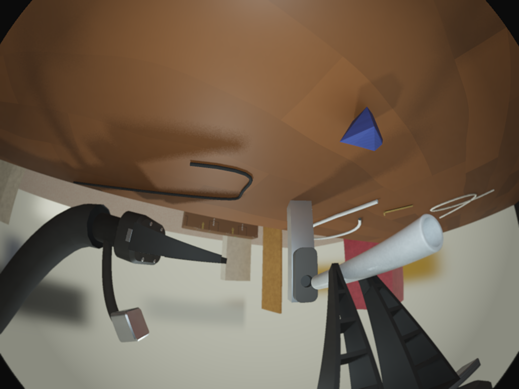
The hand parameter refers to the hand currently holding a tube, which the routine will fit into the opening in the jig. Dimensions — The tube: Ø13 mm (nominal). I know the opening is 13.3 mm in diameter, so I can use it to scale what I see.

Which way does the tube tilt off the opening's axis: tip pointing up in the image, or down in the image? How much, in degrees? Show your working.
Tip at (318,282)
50 mm back along its center line: (343,273)
If it were straight, that would be at (342,284)
The difference has a component of 10.6 px up in the image
At about 1.56 px/mm, that's 10.6 / 1.56 = 6.8 mm
Its tail end leans asin(6.8 / 50) = 8° that way, so its tip points down in the image
=> Down, 8°
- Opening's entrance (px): (306,281)
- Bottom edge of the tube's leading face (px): (318,289)
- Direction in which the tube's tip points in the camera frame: [-0.03, 0.51, 0.86]
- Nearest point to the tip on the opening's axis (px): (316,282)
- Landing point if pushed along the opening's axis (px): (308,280)
